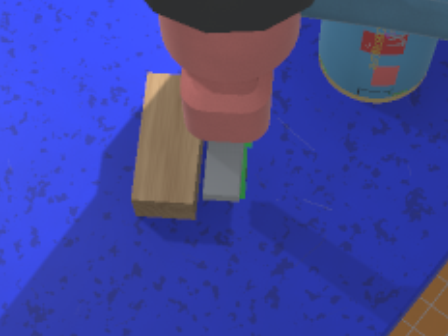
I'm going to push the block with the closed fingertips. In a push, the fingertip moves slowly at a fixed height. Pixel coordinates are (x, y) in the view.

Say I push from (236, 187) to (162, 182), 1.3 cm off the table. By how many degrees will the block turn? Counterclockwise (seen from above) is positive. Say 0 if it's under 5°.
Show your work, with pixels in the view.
In the view, it goes mostly left.
The center of mass is at (171, 145).
The push's line passes below the center of mass.
Pushing left, below the center of mass, turns it clockwise.
Answer: -28
